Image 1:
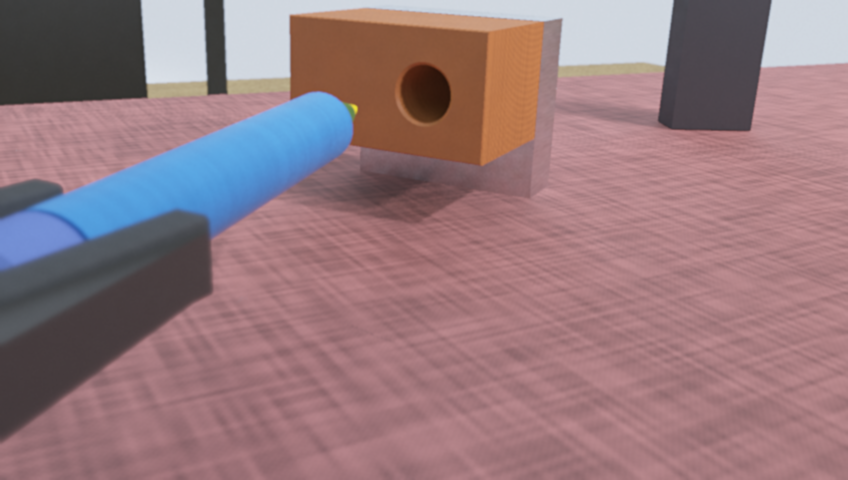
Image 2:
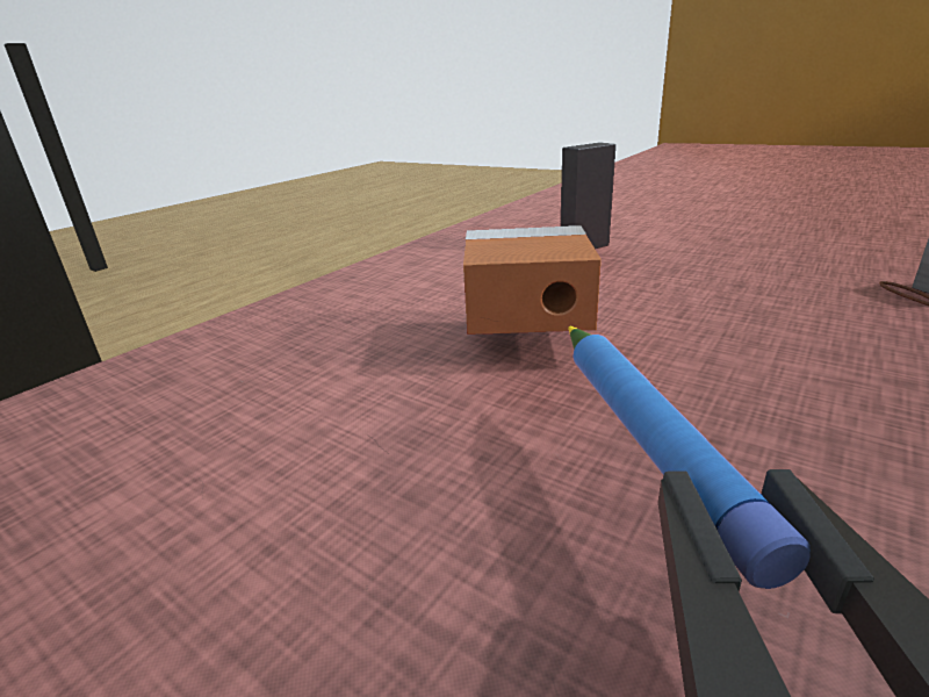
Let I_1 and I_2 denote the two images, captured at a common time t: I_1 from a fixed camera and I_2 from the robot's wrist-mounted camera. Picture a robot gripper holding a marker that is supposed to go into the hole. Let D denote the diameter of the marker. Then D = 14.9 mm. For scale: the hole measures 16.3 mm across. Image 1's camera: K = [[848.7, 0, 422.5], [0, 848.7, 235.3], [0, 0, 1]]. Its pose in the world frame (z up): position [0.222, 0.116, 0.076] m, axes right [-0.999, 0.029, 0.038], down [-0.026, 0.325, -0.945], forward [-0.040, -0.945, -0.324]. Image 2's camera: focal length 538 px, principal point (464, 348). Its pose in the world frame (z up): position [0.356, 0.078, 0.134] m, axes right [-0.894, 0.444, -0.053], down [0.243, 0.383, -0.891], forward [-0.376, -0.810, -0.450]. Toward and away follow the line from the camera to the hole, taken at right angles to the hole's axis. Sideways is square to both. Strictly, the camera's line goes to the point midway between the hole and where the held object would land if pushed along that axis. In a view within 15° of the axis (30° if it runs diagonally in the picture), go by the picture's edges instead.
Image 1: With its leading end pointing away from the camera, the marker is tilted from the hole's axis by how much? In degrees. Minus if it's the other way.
12

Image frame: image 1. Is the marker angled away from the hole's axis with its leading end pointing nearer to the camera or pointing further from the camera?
Further

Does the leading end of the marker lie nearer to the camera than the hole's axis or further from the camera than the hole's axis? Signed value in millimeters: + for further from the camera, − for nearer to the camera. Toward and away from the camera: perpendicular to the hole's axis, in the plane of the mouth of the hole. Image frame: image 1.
0

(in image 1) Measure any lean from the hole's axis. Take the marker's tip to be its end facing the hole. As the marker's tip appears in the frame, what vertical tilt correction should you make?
Tip tilted down

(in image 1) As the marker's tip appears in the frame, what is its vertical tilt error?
Tip tilted up
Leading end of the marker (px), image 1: (354, 108)
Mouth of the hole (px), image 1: (423, 94)
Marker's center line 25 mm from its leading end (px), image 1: (316, 128)
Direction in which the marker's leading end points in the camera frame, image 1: [0.25, -0.31, 0.92]
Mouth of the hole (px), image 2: (559, 298)
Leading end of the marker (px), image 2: (570, 327)
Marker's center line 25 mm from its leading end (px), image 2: (593, 354)
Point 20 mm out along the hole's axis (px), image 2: (564, 315)
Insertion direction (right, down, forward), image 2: [0.03, -0.45, 0.89]
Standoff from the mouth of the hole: 37 mm
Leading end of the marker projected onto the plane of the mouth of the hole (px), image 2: (559, 295)
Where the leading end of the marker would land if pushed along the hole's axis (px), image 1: (423, 89)
